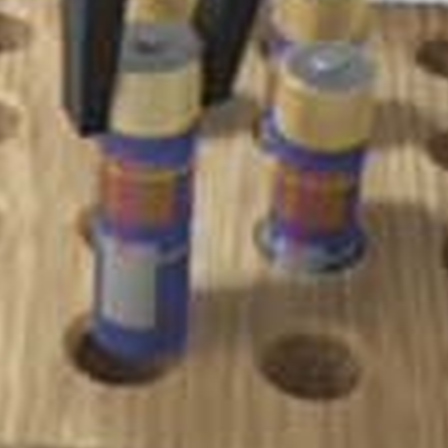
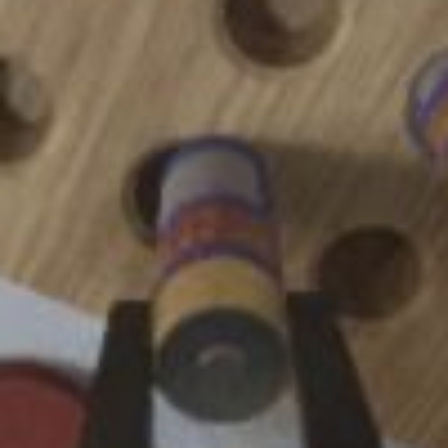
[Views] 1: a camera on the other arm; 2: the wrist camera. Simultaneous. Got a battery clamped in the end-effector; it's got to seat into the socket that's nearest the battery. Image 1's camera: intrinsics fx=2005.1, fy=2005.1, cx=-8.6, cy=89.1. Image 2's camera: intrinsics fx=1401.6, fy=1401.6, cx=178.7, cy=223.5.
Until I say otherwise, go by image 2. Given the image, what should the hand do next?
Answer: Move the battery 3.6 mm to the left and 2.1 mm further from the camera. Then guide it straight in.
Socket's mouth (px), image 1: (123, 345)
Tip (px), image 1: (140, 328)
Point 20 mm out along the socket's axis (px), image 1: (129, 239)
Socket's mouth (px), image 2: (188, 199)
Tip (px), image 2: (215, 184)
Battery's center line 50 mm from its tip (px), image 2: (223, 365)
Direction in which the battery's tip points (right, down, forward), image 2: [0.01, -0.38, 0.92]
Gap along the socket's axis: 0.3 mm
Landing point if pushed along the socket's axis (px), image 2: (215, 184)
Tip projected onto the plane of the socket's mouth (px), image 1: (140, 329)
